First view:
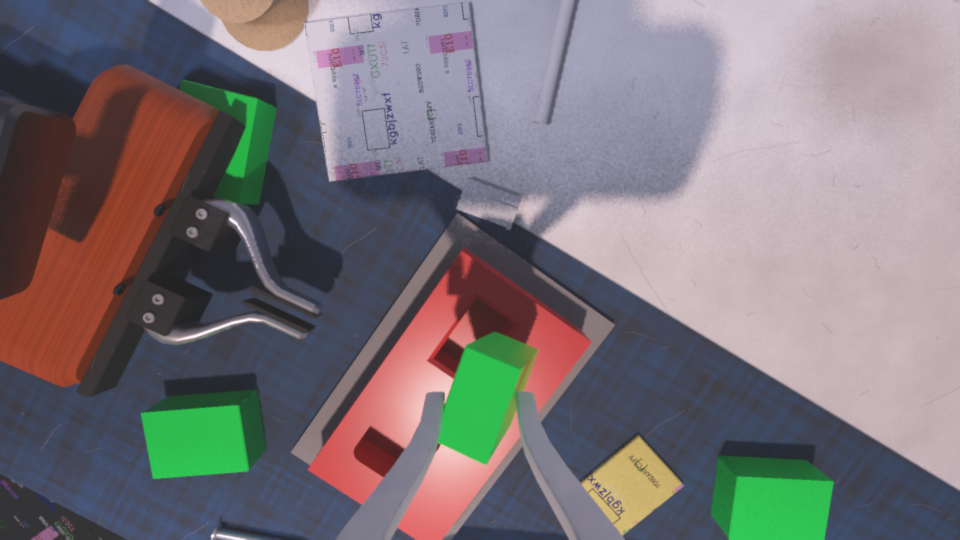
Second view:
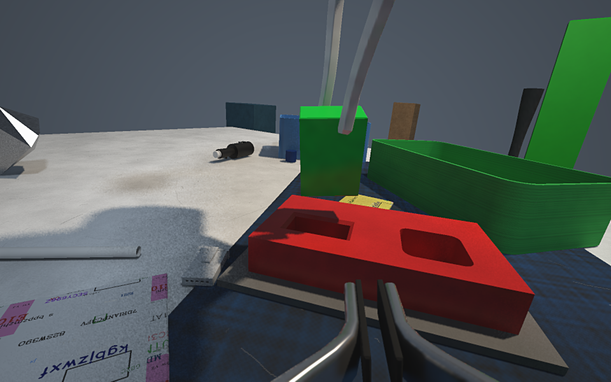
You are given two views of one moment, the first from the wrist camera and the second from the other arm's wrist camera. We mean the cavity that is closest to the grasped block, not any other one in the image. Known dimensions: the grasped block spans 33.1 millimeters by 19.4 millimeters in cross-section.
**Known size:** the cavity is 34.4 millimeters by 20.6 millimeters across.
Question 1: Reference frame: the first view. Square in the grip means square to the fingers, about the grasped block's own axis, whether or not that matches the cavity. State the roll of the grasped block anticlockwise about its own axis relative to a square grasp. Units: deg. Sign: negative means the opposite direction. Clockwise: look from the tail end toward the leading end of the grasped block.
-20
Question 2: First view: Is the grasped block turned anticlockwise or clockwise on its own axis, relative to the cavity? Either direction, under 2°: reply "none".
anticlockwise
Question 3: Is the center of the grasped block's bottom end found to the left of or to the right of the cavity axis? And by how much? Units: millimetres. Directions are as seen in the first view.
11.9 mm right
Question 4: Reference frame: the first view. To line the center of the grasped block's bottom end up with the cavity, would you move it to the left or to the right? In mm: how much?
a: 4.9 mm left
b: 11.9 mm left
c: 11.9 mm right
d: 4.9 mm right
b
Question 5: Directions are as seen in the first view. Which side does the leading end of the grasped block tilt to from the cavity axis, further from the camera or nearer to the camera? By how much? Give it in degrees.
10° further
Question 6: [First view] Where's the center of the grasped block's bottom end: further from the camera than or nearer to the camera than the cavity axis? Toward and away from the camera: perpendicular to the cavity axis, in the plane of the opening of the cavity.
further
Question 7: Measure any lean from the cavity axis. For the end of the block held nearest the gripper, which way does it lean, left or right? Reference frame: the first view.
left
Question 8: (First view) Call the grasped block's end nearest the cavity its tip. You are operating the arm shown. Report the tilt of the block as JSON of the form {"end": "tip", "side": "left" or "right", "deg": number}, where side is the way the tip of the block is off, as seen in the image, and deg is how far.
{"end": "tip", "side": "right", "deg": 13}
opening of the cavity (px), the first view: (473, 342)
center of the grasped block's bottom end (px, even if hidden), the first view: (503, 377)
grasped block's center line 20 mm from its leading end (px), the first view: (492, 387)
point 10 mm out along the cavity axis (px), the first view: (473, 348)
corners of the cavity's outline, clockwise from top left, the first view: (476, 298), (514, 324), (470, 385), (432, 359)
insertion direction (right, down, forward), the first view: [0.00, -0.13, 0.99]
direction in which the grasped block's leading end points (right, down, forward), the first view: [0.23, 0.03, 0.97]
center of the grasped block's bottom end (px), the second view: (328, 187)
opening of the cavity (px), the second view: (319, 224)
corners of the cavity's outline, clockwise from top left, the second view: (296, 213), (350, 222), (346, 238), (284, 226)
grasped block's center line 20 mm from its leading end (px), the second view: (329, 158)
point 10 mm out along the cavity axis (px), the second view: (320, 208)
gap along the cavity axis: 18.2 mm
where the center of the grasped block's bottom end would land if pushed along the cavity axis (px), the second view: (325, 214)
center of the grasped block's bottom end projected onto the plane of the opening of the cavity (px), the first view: (501, 363)
